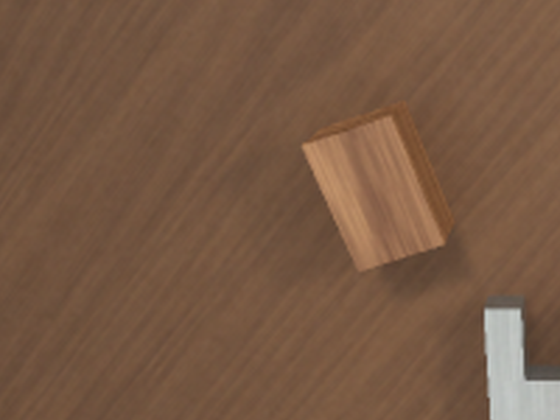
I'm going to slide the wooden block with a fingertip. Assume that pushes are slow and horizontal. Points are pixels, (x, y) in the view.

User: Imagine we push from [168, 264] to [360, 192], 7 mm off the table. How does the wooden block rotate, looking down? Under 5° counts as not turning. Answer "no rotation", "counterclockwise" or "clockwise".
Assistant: no rotation
